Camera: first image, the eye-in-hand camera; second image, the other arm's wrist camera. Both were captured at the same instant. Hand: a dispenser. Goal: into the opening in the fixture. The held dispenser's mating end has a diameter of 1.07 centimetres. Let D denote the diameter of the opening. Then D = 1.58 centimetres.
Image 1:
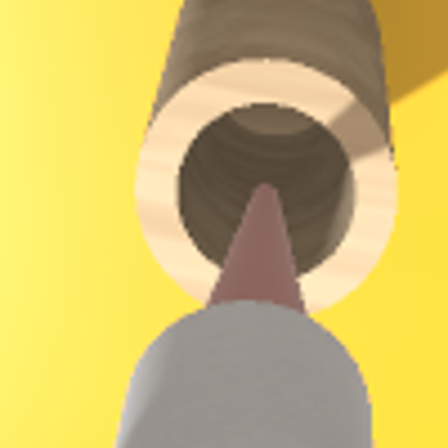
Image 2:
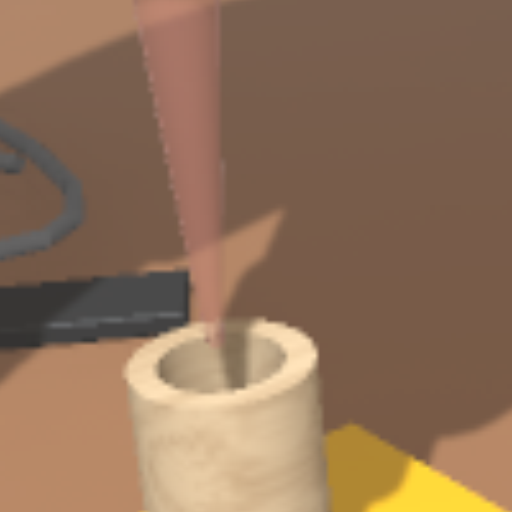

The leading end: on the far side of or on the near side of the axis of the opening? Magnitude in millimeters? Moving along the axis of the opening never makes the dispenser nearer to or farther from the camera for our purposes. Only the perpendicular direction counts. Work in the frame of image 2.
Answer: 0 mm
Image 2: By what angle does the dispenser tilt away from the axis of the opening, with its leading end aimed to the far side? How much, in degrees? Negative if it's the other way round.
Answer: 0
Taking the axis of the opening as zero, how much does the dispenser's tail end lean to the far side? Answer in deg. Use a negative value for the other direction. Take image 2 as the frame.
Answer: 0
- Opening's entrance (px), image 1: (266, 194)
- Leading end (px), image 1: (265, 196)
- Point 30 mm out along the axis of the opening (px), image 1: (257, 311)
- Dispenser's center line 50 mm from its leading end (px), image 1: (248, 417)
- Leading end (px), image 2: (215, 343)
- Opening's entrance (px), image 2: (220, 362)
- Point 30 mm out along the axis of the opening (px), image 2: (194, 130)
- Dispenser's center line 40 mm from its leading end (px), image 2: (179, 28)
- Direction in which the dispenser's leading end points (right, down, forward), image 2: [0.06, 0.82, 0.57]
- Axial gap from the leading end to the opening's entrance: 2 mm
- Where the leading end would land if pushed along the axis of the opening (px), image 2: (217, 361)
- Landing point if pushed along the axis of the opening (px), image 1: (266, 188)
